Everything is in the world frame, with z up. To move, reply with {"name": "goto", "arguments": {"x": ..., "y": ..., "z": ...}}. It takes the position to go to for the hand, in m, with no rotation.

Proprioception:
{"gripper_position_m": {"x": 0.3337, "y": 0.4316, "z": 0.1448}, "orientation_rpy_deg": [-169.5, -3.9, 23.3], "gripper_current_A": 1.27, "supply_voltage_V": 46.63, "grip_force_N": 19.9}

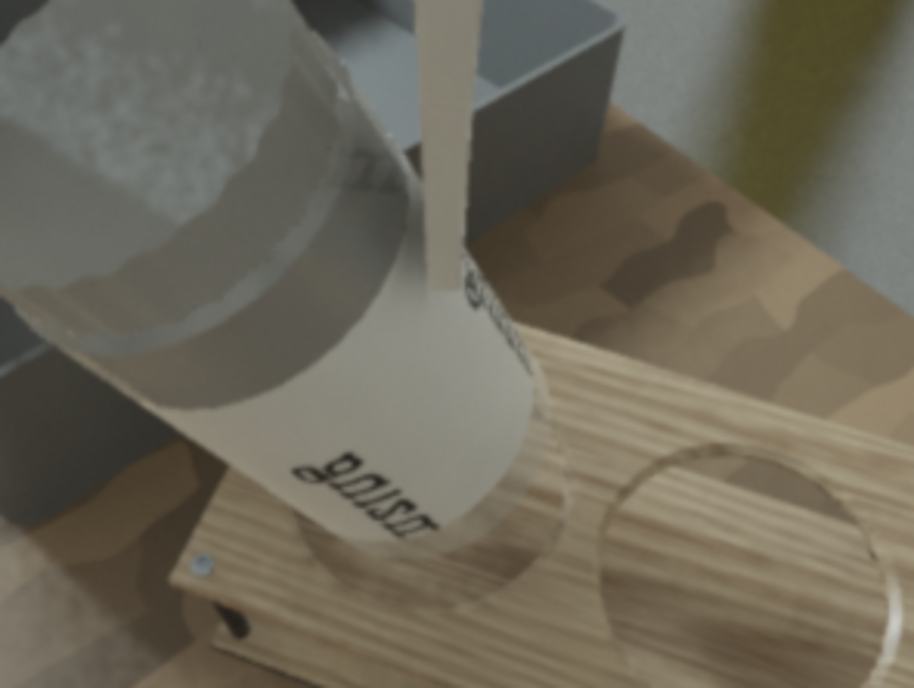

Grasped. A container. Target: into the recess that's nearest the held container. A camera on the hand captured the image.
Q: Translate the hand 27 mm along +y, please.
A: {"name": "goto", "arguments": {"x": 0.3337, "y": 0.4586, "z": 0.1448}}
